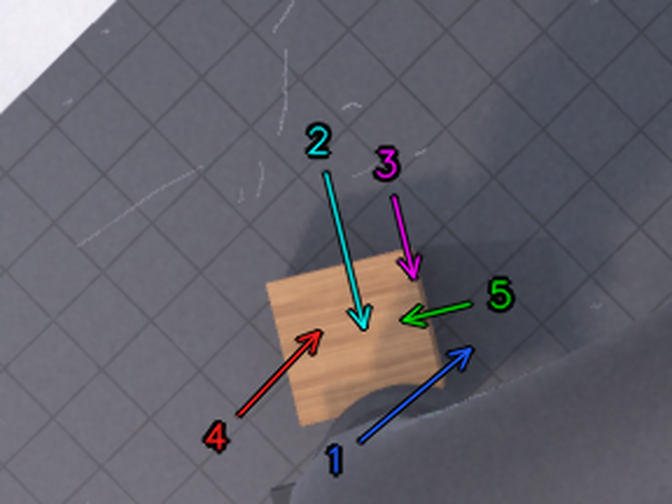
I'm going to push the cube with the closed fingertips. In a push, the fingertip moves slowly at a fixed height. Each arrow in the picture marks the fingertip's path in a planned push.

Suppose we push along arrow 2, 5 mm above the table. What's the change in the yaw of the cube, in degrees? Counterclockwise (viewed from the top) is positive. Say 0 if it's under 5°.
0

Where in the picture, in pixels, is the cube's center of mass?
[359, 332]

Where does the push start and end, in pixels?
From [326, 173] to [363, 327]
